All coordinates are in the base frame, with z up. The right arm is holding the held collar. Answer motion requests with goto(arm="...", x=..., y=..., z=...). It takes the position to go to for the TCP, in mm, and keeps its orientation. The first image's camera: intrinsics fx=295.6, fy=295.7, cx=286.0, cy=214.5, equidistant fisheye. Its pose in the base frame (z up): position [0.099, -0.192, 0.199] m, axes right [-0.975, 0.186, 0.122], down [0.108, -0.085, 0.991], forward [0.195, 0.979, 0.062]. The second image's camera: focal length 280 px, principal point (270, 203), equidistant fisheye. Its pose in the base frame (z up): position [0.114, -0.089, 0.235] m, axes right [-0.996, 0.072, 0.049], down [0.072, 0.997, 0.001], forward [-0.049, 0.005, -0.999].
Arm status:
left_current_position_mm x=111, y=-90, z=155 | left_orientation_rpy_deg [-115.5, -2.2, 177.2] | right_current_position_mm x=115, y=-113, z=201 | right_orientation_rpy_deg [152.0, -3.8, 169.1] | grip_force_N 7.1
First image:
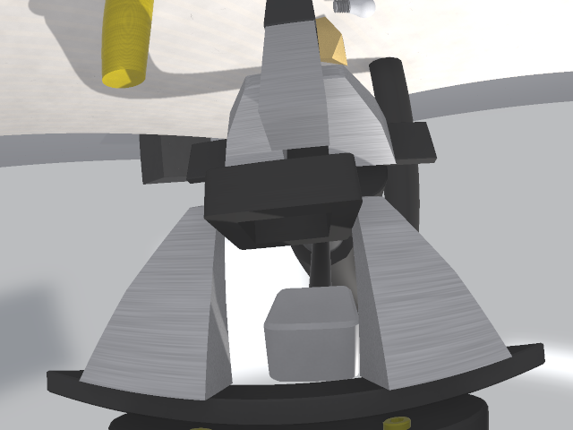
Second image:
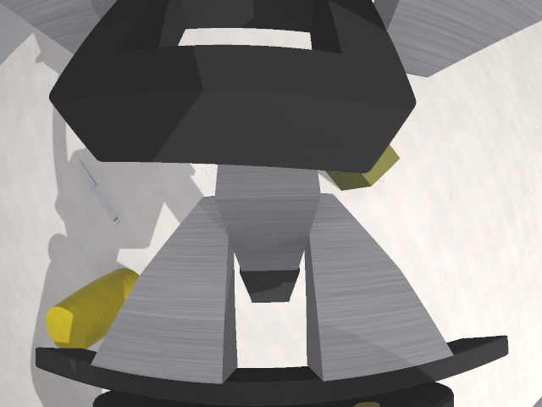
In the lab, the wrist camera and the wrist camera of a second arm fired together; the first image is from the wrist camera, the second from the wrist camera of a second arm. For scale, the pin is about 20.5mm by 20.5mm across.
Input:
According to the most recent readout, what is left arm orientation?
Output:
[-115.5, -2.2, 177.2]

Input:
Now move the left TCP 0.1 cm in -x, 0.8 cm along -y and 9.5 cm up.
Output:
goto(arm="left", x=110, y=-98, z=250)
